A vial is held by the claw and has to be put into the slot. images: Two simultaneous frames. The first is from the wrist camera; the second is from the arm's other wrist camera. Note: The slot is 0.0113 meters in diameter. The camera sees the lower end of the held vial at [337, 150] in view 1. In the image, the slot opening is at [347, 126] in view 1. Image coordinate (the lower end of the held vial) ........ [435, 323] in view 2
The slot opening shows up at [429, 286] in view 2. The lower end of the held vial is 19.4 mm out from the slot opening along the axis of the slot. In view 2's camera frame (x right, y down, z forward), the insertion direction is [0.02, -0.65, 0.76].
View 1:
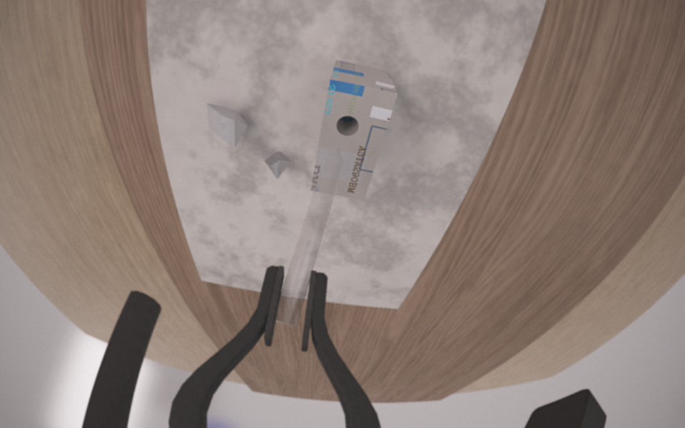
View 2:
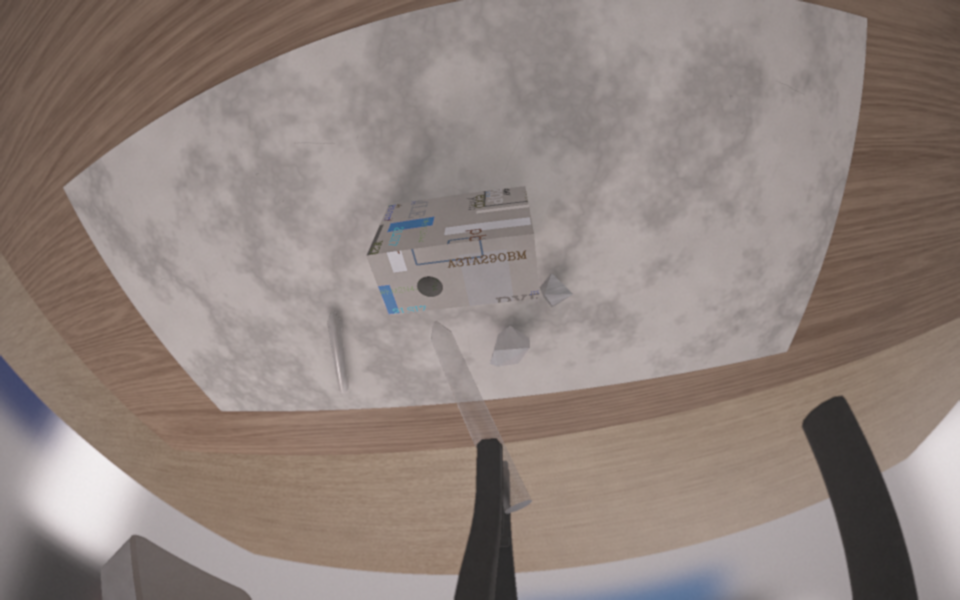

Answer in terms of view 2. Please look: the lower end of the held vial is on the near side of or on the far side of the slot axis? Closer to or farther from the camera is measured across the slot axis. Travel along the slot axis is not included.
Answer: far side
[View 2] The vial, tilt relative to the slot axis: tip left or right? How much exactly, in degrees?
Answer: 23 deg left
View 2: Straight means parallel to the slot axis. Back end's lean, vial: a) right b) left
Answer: a
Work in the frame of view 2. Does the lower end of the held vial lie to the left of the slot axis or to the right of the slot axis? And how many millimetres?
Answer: 4.7 mm right
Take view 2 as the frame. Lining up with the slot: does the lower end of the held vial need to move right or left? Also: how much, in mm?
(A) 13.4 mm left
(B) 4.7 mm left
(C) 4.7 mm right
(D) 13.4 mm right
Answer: B
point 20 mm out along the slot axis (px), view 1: [346, 144]
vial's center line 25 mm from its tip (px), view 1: [323, 196]
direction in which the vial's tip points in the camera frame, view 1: [0.23, -0.87, 0.44]
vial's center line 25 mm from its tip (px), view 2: [456, 372]
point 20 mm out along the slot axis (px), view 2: [424, 319]
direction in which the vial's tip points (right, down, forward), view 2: [-0.37, -0.65, 0.66]
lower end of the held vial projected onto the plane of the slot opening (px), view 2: [440, 291]
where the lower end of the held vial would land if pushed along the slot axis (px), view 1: [339, 131]
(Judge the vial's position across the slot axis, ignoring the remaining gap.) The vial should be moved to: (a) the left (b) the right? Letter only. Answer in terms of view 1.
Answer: b
